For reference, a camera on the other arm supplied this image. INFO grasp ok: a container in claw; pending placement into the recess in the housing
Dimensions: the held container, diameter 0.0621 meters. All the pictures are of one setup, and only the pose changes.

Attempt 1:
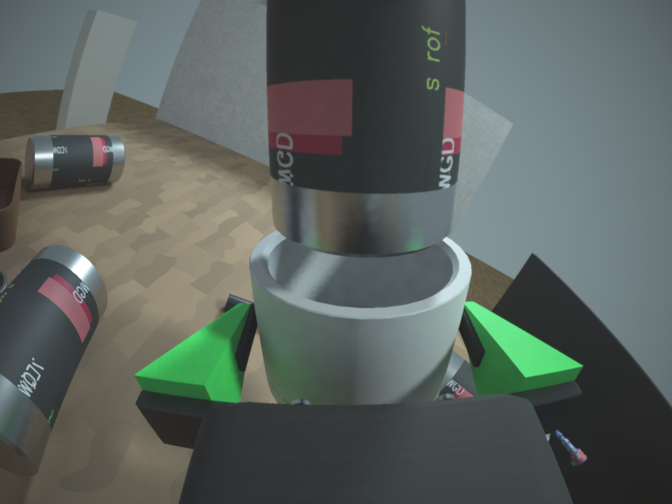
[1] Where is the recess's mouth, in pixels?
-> [360, 251]

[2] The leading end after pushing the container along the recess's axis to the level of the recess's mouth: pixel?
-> [360, 251]

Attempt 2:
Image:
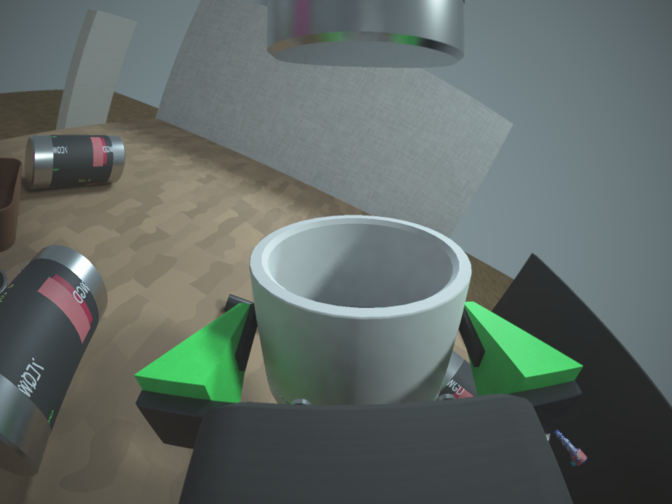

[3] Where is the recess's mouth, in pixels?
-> [360, 251]

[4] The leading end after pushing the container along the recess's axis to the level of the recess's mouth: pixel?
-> [360, 250]

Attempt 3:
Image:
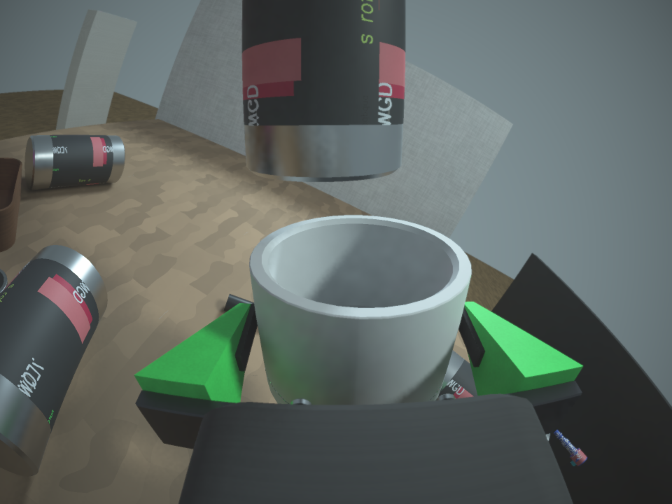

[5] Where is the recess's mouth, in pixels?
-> [360, 251]

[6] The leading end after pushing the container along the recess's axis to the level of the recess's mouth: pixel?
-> [324, 227]

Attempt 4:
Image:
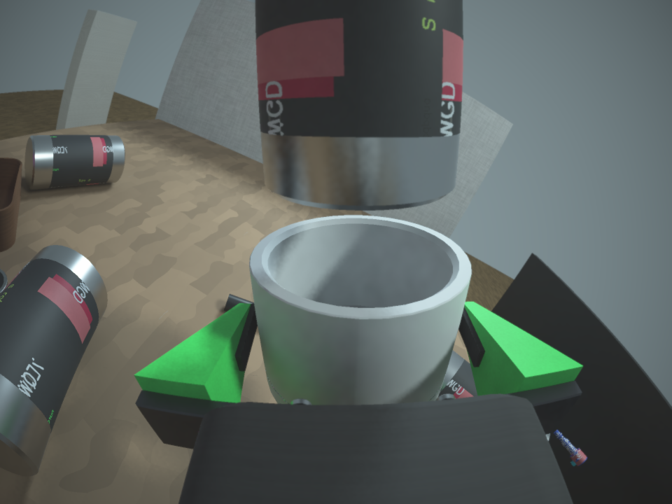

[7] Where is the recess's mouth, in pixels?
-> [360, 251]

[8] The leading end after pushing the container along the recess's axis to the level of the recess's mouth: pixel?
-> [357, 253]

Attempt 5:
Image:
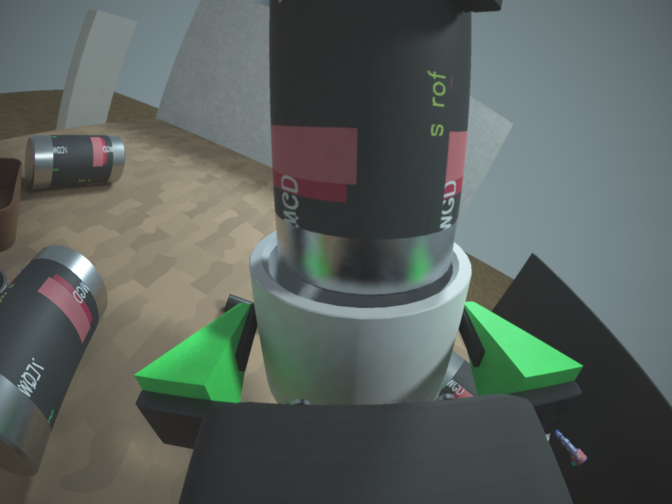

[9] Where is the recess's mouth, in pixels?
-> [360, 251]

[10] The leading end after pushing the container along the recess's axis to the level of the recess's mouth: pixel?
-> [364, 252]

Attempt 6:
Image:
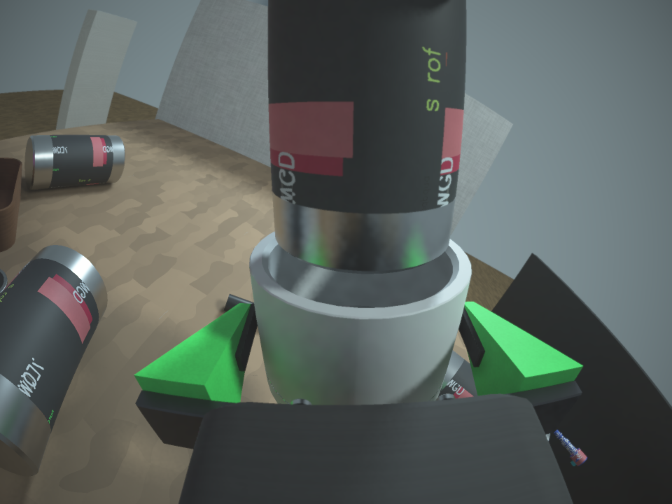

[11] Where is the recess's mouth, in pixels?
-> [360, 251]

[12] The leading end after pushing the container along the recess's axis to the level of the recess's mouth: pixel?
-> [361, 250]

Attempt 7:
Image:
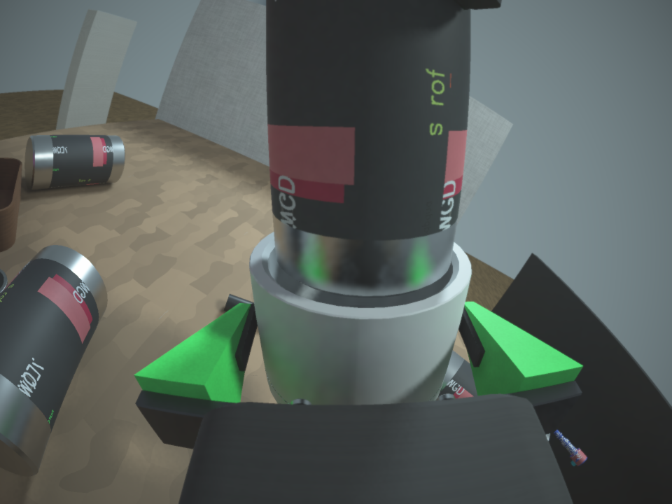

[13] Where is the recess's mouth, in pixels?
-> [360, 251]

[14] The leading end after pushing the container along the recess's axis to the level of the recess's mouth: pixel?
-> [363, 254]

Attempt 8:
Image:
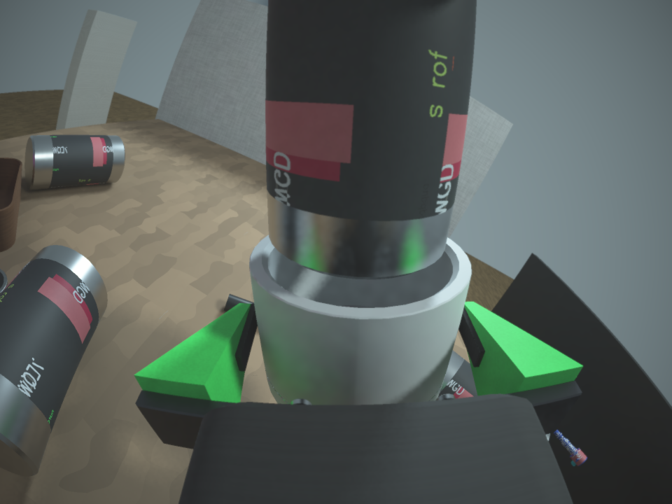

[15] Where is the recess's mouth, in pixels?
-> [360, 251]

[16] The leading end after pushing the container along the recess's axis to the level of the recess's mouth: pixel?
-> [356, 252]
